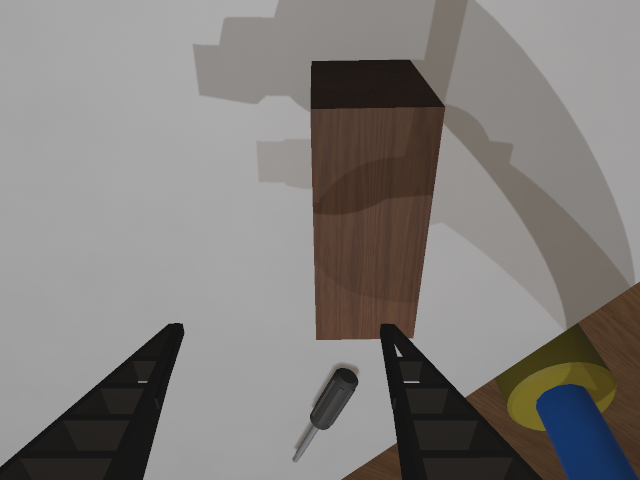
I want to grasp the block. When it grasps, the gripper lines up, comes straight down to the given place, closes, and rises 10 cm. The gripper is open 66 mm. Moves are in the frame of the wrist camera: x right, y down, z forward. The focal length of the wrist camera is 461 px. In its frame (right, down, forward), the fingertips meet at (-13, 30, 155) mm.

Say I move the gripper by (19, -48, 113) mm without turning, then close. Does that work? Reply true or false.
false

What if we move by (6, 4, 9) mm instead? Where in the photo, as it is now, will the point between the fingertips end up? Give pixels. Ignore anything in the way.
(301, 333)

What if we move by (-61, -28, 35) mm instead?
(141, 244)

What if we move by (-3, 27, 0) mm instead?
(272, 409)

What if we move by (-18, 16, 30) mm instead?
(244, 354)

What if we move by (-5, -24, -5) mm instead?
(264, 256)

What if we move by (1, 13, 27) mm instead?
(290, 348)

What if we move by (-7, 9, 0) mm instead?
(260, 353)
